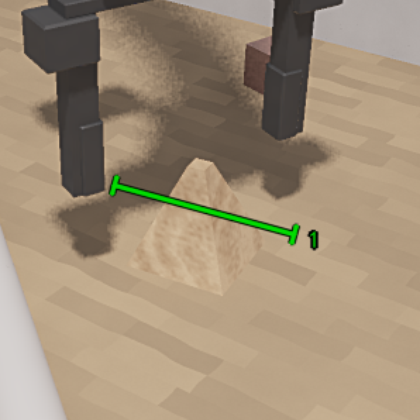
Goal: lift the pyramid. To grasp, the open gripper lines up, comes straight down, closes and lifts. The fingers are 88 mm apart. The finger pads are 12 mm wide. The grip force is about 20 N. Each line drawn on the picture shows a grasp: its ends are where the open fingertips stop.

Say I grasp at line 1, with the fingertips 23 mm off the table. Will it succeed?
Yes.
